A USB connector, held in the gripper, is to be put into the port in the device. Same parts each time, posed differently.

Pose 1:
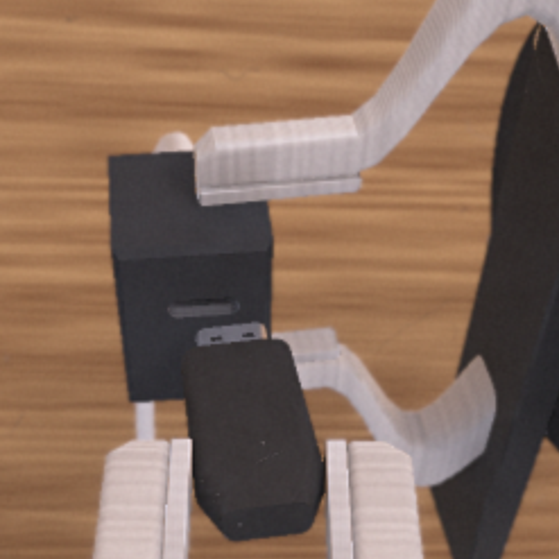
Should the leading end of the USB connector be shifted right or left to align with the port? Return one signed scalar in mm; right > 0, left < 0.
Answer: -2.8

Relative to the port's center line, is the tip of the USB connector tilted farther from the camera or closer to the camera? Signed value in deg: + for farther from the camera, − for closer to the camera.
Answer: 20

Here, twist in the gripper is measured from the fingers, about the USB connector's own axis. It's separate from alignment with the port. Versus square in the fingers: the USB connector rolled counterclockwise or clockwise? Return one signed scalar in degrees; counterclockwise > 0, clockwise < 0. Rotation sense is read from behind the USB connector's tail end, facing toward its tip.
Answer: 4

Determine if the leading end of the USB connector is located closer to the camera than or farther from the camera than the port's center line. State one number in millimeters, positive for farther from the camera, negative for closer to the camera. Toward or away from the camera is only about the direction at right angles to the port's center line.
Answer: 1.9

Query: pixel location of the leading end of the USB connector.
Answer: [230, 334]

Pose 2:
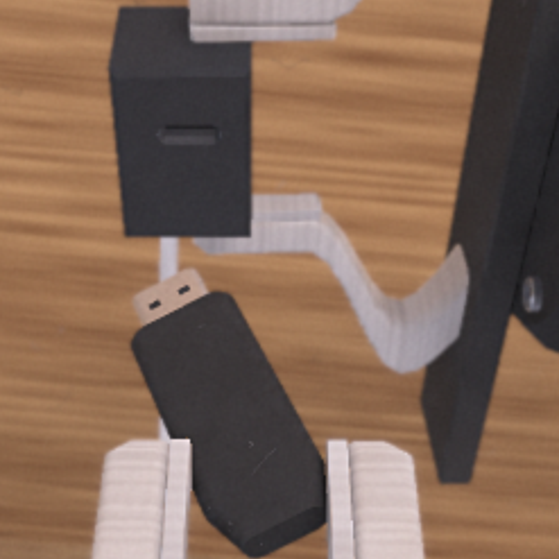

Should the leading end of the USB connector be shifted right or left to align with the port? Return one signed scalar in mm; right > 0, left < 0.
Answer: 1.4

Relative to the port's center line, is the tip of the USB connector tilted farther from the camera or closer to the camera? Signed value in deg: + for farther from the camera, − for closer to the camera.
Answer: 3

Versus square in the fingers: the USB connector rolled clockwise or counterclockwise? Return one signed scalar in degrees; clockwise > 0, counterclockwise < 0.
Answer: -19

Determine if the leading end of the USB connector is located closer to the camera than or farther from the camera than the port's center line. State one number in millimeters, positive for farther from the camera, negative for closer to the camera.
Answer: -0.6

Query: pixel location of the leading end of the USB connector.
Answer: [164, 287]

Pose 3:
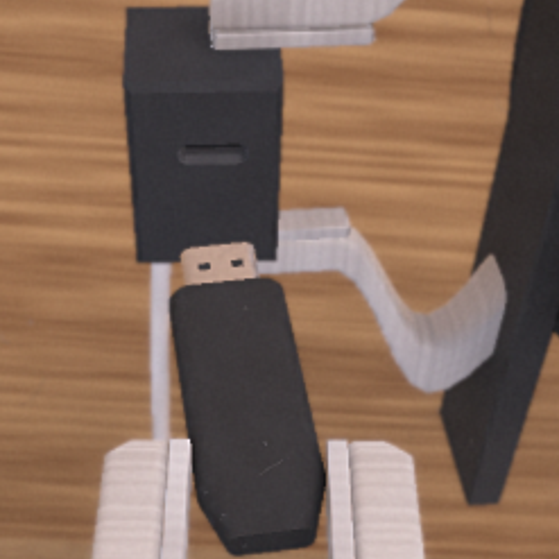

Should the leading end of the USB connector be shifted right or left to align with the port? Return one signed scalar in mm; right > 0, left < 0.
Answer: 0.0

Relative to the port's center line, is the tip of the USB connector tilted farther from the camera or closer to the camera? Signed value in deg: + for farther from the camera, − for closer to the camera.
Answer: -5

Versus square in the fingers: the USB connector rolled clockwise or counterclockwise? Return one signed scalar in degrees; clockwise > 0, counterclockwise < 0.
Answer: 0

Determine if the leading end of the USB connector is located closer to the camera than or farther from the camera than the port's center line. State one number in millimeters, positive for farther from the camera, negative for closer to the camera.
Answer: 2.0

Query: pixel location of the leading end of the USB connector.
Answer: [217, 252]

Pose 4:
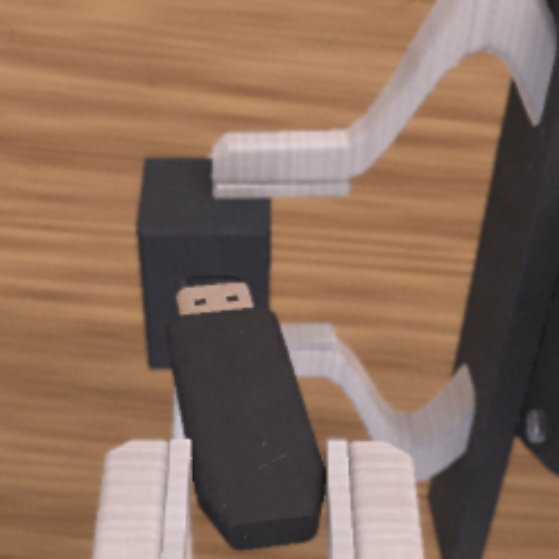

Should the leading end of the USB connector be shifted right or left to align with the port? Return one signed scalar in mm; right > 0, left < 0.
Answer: -0.1

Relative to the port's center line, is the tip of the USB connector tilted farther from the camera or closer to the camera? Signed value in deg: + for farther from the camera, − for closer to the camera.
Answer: 4

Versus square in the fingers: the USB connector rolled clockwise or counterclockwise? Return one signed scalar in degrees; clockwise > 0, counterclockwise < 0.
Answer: 0

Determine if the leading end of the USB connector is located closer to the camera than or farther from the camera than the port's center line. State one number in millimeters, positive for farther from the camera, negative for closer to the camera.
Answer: -18.0

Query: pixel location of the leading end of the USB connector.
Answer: [212, 292]

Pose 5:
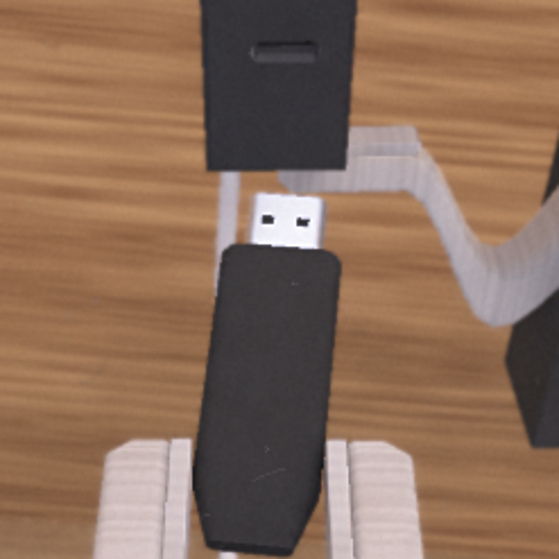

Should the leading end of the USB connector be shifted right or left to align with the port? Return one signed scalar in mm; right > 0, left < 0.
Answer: 0.1

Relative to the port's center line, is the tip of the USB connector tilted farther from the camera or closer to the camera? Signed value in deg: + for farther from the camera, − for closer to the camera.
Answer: -22

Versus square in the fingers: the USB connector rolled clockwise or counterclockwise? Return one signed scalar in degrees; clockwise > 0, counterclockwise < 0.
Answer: -1

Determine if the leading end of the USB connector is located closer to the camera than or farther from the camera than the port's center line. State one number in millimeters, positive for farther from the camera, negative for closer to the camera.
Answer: 2.4

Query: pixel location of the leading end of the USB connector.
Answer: [288, 200]

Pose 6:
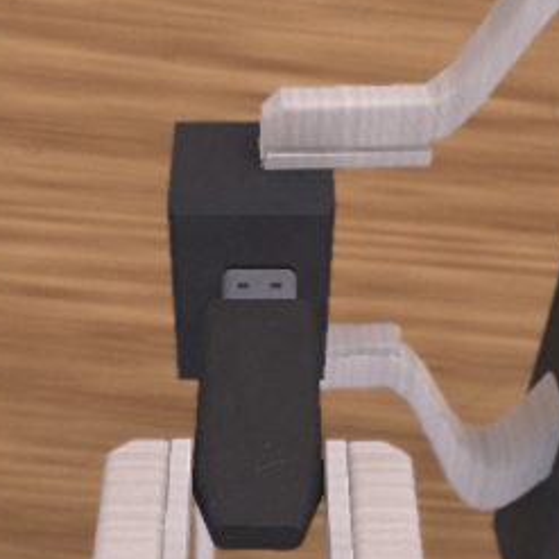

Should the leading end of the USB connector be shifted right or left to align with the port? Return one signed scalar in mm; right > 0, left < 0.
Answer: 0.0

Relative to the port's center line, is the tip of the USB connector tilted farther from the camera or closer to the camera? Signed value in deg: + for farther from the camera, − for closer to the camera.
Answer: 0

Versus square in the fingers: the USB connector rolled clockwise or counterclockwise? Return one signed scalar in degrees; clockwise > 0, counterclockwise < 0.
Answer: 0

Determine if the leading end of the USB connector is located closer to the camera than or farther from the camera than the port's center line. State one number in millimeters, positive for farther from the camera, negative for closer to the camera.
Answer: 0.0

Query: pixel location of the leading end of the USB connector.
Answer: [259, 276]

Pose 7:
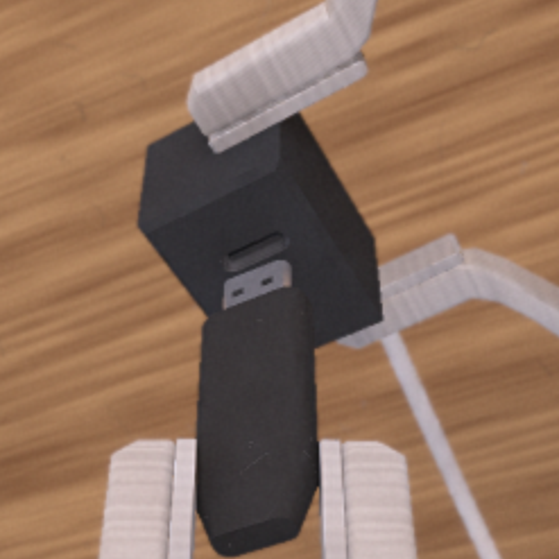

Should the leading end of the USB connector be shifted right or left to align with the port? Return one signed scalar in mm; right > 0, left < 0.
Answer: -0.3

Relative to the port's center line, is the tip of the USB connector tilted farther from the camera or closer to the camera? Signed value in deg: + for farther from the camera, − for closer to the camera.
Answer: 0

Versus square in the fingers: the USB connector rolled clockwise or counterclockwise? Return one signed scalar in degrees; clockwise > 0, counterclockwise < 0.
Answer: -26

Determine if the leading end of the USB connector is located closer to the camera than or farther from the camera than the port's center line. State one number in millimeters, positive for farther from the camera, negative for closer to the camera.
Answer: 1.8

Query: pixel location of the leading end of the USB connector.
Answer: [257, 276]

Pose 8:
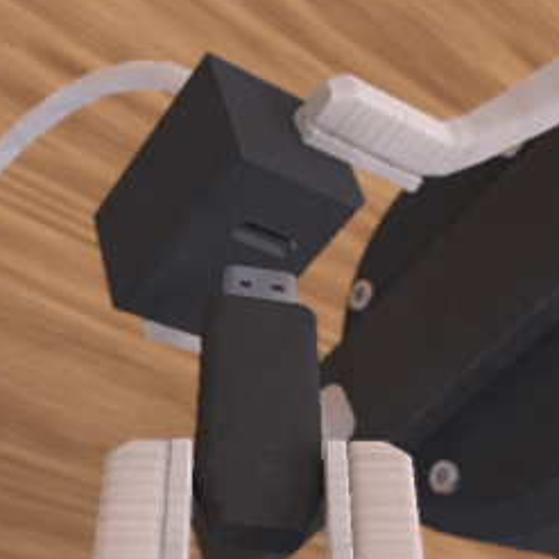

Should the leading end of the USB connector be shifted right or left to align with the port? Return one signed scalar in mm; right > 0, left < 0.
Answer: 1.9

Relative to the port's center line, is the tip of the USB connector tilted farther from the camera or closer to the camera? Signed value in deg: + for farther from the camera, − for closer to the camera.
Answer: 9

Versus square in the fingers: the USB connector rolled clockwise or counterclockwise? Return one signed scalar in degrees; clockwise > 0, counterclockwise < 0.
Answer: 10

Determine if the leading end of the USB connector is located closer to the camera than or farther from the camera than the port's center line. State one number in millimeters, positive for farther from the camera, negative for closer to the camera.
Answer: 1.6

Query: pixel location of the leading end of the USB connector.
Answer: [259, 276]
